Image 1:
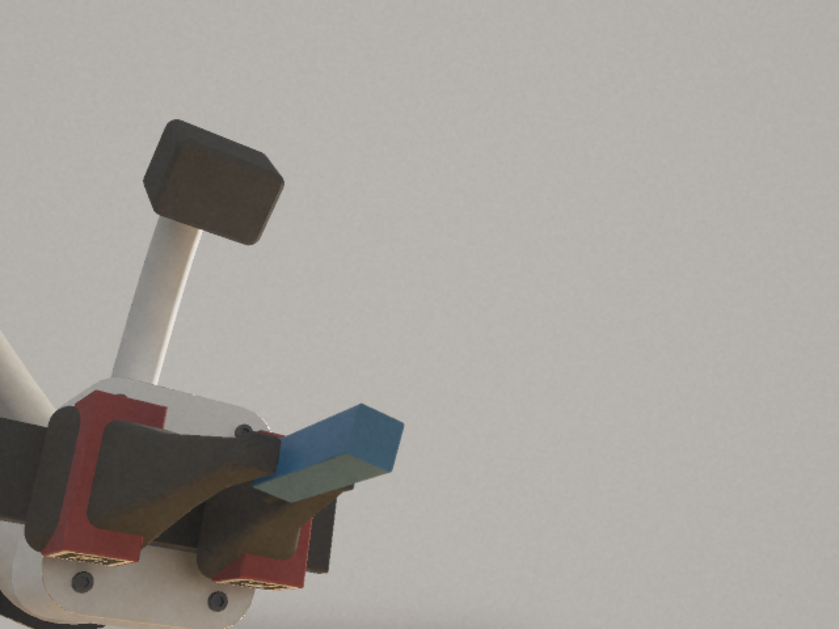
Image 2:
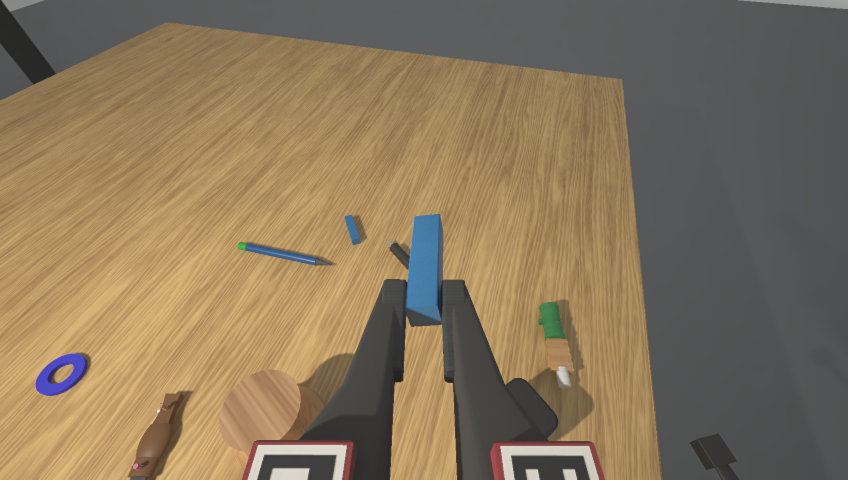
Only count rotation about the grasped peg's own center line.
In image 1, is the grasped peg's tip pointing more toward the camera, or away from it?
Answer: toward
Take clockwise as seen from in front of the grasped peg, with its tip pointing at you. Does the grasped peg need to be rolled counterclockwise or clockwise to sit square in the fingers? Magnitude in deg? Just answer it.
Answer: counterclockwise, 10°
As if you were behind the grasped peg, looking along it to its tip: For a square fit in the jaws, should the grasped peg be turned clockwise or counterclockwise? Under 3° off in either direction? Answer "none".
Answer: clockwise
